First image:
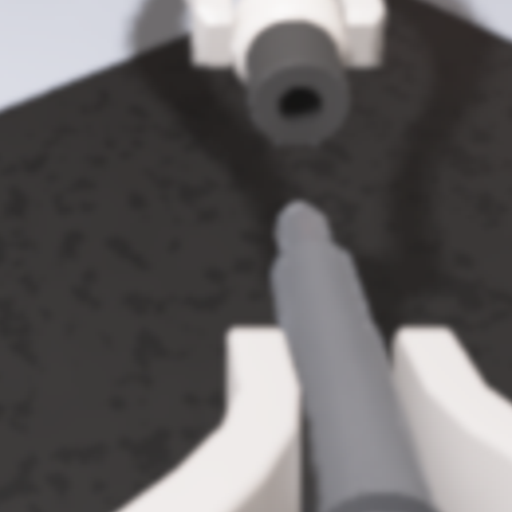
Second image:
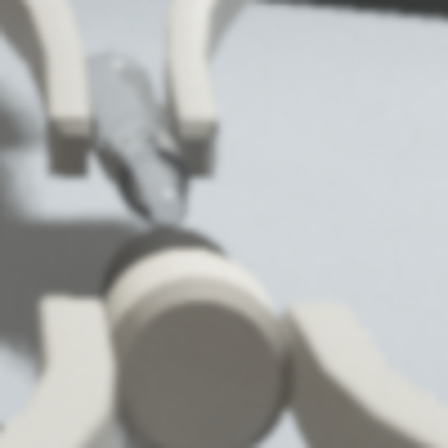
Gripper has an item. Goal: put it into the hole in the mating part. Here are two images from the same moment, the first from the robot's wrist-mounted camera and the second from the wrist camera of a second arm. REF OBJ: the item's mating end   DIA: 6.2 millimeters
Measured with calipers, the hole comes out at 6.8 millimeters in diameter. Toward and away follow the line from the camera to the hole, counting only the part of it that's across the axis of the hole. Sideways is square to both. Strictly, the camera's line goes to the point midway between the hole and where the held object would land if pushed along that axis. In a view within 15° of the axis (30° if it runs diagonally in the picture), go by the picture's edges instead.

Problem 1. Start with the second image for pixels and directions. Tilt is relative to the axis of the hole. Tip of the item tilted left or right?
Right
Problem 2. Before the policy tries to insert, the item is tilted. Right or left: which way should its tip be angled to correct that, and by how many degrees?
Left, 2 degrees
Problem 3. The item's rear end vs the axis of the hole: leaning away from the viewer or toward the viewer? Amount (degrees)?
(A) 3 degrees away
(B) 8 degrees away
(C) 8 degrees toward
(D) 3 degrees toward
D
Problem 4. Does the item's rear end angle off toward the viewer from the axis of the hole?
yes
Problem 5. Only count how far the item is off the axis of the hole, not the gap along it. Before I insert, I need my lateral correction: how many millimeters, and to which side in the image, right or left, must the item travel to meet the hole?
3.2 mm, left
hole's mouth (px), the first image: (300, 105)
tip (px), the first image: (298, 214)
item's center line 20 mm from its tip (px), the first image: (323, 321)
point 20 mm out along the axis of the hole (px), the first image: (315, 191)
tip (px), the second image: (168, 211)
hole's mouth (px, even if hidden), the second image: (170, 293)
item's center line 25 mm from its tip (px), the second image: (139, 154)
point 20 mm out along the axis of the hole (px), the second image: (150, 239)
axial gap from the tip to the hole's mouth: 26.8 mm
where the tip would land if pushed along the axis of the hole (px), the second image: (197, 280)
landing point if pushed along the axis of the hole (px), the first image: (280, 96)
